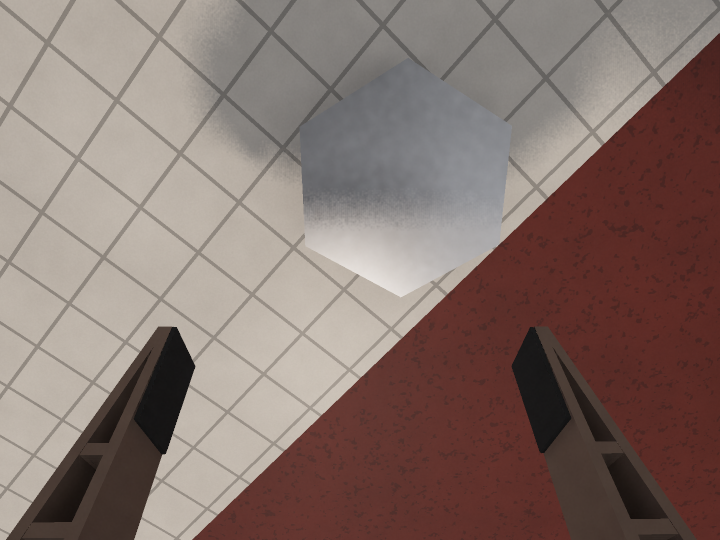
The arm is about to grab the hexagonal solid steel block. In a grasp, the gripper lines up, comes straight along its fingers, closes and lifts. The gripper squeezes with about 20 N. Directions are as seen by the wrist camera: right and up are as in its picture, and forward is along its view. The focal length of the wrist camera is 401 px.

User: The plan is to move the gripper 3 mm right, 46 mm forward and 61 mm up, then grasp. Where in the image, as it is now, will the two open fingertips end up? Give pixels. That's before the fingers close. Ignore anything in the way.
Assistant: (248, 157) and (477, 159)

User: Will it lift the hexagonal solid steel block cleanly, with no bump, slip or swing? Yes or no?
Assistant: No
